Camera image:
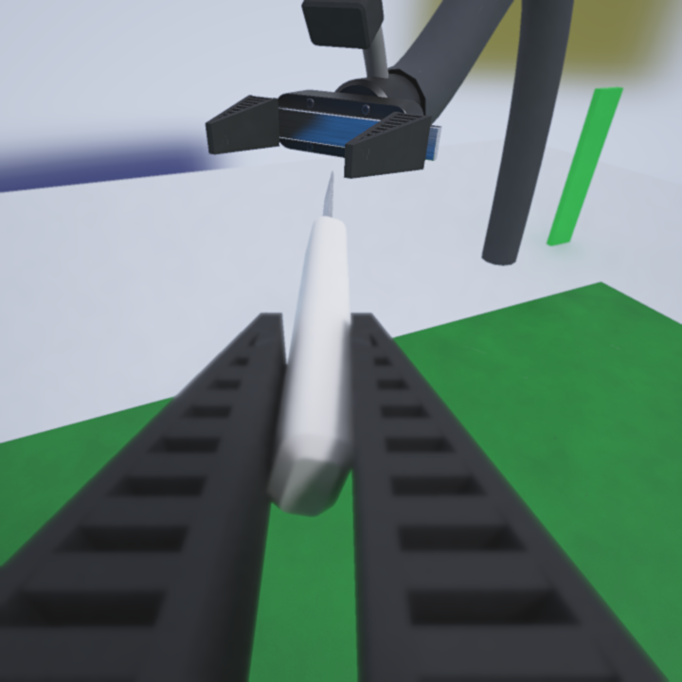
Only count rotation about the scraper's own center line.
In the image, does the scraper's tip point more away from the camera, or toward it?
Away
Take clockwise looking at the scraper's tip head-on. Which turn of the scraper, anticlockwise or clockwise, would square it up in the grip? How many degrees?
Clockwise, 16°
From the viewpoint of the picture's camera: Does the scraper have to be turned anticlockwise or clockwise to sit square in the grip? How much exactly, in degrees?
Anticlockwise, 16°
